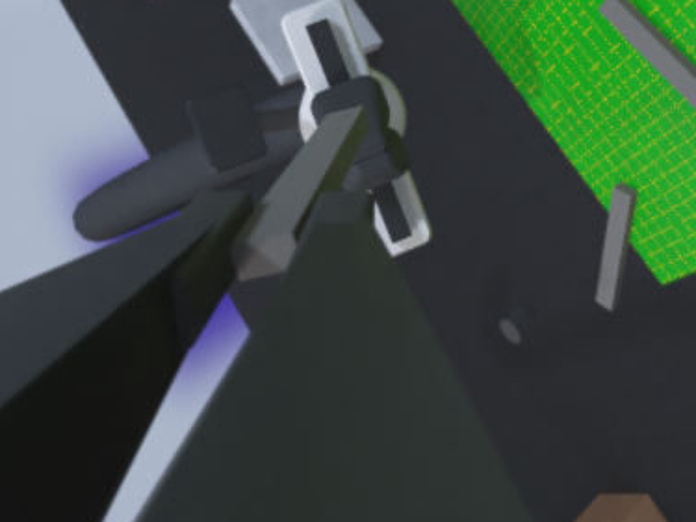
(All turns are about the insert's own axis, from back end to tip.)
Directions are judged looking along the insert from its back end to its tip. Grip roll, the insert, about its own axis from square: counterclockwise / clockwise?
counterclockwise
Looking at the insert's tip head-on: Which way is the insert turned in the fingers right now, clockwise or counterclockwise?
clockwise
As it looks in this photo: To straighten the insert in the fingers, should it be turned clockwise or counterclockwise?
clockwise
